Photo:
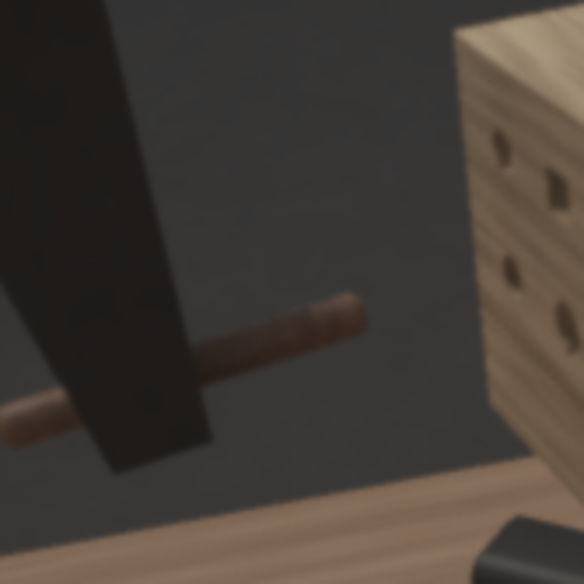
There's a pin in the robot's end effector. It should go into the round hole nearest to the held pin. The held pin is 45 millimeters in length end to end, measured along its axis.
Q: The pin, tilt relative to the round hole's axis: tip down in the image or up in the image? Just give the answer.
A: up
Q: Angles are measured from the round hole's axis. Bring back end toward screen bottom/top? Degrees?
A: Toward screen top, 3°
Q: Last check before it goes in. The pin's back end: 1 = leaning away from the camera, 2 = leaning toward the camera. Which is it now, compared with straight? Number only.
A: 1
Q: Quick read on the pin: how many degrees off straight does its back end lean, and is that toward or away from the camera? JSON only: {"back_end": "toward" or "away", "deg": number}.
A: {"back_end": "away", "deg": 10}
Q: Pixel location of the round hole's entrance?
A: (512, 276)
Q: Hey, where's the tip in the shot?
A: (363, 311)
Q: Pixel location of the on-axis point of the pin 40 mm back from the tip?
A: (40, 417)
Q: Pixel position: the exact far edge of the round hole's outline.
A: (505, 278)
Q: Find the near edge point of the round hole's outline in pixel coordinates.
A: (520, 274)
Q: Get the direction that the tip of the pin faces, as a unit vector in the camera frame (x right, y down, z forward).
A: [0.91, -0.32, 0.28]
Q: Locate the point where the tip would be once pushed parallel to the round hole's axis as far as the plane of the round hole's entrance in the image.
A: (507, 271)
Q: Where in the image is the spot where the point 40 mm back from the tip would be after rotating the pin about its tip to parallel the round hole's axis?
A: (34, 401)
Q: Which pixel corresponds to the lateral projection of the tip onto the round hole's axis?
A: (368, 316)
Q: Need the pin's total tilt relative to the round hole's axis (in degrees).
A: 11°
